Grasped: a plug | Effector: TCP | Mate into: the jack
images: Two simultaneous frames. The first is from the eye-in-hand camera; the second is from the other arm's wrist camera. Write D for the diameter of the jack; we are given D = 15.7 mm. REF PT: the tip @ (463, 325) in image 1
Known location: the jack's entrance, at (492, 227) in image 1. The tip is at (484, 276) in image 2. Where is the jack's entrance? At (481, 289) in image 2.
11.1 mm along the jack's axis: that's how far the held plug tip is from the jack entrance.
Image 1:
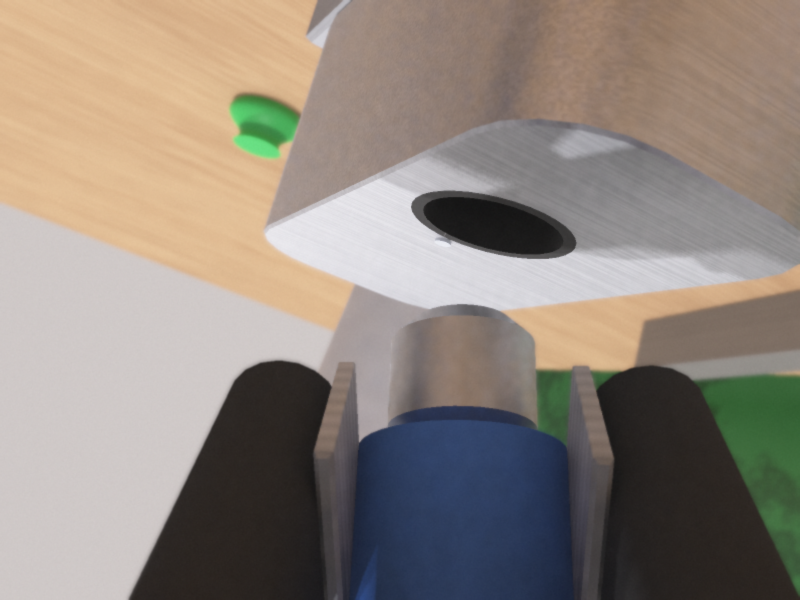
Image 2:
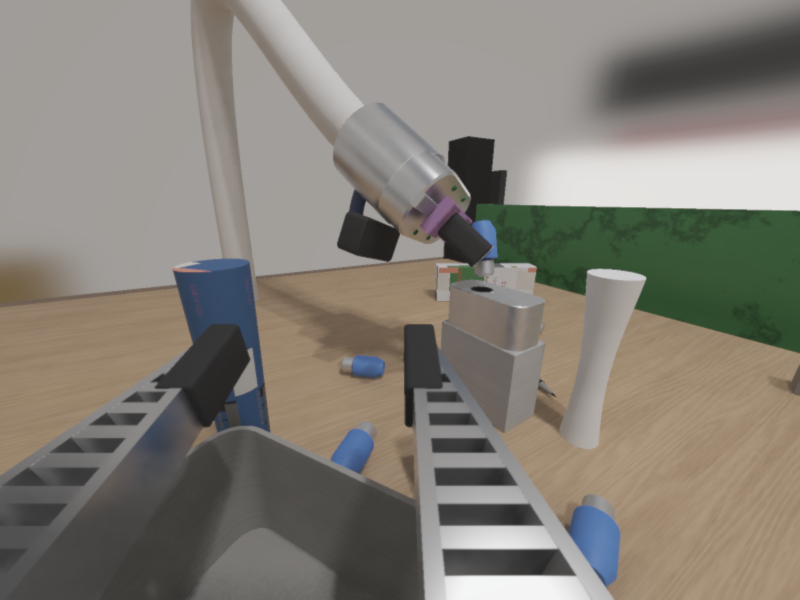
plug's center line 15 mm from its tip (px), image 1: (461, 461)
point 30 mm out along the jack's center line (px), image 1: (421, 498)
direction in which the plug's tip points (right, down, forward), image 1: [0.04, -0.90, 0.43]
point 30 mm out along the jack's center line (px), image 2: (485, 252)
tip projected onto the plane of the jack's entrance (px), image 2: (483, 289)
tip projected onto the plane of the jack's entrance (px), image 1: (487, 230)
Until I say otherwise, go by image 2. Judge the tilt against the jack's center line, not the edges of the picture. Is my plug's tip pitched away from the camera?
No.
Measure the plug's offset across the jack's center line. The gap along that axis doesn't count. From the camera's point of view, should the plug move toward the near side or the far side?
Toward the far side.
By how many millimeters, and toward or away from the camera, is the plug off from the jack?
1 mm toward the camera.
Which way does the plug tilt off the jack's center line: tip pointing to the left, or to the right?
right
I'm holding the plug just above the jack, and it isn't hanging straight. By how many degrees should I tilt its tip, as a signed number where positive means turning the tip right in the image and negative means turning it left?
-9°
